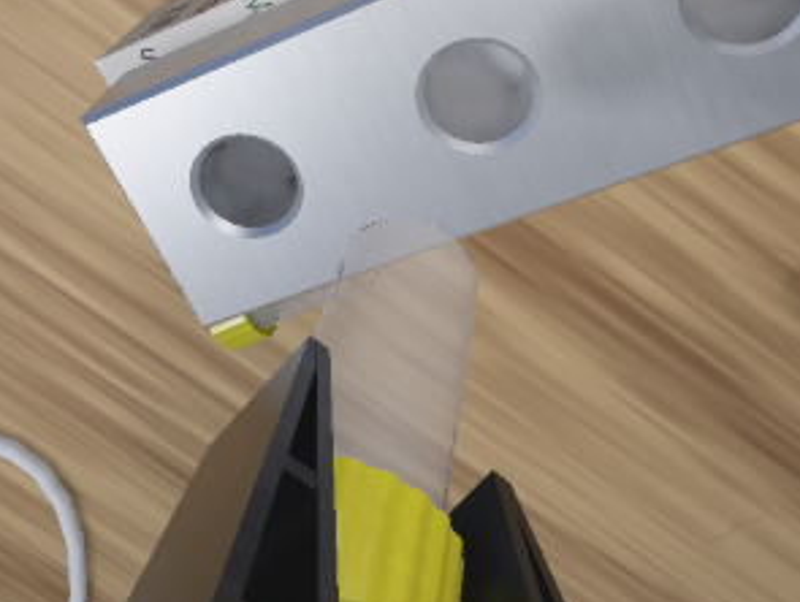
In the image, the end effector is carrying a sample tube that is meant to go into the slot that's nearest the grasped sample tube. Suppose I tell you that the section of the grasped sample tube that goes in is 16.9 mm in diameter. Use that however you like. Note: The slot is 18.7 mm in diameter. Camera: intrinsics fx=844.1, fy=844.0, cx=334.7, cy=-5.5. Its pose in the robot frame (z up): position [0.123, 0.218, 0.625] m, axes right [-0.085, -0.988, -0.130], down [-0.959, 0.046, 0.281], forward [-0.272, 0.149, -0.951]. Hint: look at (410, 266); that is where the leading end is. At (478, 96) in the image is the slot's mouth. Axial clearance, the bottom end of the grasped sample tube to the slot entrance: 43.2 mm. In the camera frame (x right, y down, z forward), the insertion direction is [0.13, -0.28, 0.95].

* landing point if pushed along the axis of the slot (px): (421, 120)
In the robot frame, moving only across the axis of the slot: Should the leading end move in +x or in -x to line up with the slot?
+x
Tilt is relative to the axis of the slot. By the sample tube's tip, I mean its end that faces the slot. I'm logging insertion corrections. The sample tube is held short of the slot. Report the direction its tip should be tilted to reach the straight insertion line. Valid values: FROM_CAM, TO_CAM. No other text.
FROM_CAM
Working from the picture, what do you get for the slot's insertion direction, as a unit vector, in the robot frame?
[0.00, 0.00, -1.00]
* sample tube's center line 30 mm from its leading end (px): (354, 500)
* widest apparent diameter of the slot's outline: 111 px
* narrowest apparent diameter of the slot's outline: 101 px
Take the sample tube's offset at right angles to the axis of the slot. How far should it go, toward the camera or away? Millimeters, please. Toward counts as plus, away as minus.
+4.6 mm
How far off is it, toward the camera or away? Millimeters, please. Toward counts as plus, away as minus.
-4.6 mm
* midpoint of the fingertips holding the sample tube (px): (360, 464)
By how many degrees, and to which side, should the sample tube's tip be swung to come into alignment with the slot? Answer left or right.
8 degrees, left
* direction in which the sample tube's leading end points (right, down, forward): [0.25, -0.46, 0.85]
